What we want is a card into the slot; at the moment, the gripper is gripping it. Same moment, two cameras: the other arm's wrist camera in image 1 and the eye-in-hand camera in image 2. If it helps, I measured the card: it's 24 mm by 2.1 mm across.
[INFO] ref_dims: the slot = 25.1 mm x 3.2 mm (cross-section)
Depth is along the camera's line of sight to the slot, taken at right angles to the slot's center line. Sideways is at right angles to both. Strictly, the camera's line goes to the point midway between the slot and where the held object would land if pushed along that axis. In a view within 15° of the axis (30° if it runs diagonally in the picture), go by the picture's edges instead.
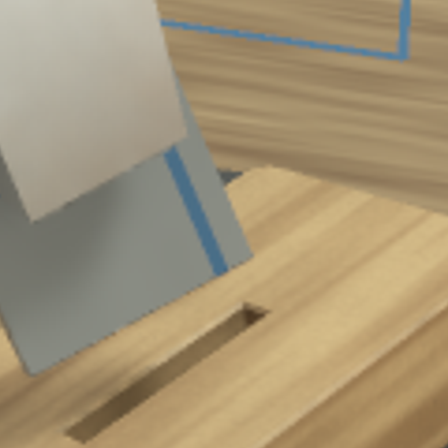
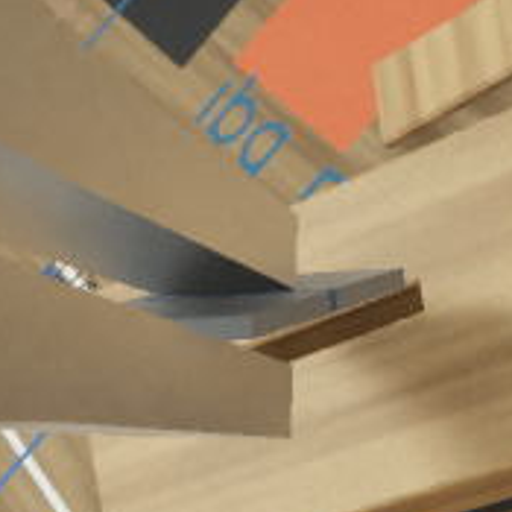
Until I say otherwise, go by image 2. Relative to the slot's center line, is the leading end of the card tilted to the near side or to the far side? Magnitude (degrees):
11 deg to the far side
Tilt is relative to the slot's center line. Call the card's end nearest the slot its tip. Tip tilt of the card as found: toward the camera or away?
As found, the tip is tilted 11° away from the camera.
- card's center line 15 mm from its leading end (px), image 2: (232, 304)
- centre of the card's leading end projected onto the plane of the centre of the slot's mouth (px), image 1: (158, 396)
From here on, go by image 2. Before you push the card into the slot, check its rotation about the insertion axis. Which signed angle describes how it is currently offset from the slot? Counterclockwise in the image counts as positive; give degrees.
-16°
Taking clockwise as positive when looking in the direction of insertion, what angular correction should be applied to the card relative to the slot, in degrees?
-16°
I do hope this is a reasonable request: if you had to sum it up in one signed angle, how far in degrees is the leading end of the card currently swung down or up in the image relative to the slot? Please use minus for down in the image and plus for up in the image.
+17°
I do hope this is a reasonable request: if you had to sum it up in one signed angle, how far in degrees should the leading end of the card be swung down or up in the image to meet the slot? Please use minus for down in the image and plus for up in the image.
-17°
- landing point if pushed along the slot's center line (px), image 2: (348, 300)
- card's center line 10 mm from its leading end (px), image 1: (97, 218)
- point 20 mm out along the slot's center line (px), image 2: (219, 296)
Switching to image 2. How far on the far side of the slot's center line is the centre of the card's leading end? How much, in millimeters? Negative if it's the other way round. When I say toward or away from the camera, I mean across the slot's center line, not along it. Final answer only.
-1.6
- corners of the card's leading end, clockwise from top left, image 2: (206, 279), (404, 266), (406, 287), (209, 298)
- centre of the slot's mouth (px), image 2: (326, 332)
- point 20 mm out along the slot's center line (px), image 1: (129, 187)
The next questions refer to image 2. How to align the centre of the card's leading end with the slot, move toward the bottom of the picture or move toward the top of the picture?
down
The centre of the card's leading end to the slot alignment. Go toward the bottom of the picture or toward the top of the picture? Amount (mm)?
4.2 mm down
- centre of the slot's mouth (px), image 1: (166, 369)
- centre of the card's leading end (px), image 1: (141, 316)
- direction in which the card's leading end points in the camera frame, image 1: [0.41, 0.88, 0.24]
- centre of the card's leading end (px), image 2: (303, 283)
